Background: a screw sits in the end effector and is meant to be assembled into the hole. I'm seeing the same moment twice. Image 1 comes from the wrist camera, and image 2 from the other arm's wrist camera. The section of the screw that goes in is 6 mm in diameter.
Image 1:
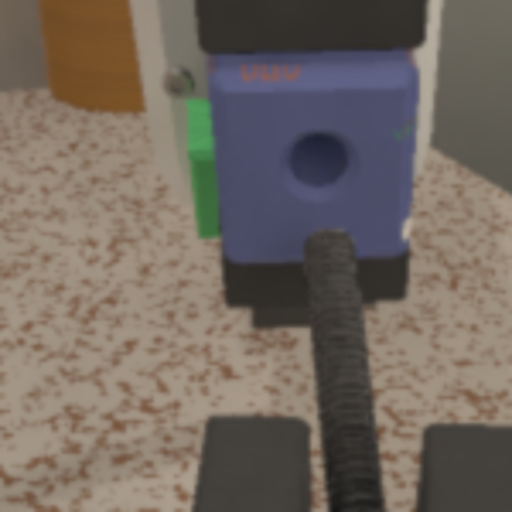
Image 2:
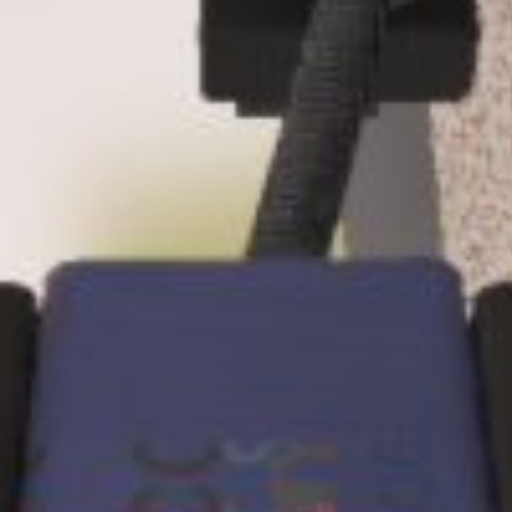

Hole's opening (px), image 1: (319, 167)
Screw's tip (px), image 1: (328, 245)
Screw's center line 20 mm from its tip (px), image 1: (344, 394)
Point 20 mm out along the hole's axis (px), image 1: (335, 277)
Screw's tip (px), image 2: (283, 268)
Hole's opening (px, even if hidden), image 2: (229, 367)
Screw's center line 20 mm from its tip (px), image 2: (331, 88)
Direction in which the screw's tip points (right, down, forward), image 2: [-0.19, 0.77, -0.60]
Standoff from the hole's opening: 9 mm
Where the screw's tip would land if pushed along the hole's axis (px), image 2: (286, 369)
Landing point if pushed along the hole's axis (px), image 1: (321, 196)

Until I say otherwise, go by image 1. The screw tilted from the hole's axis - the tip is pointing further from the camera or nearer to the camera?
Nearer

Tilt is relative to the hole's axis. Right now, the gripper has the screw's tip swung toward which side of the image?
Right

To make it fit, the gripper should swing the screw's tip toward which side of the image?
Left

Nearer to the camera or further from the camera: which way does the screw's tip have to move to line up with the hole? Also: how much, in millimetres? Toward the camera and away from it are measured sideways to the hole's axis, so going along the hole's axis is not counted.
Nearer, 4 mm

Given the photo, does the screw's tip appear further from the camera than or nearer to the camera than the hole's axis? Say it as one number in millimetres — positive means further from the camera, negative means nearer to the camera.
4
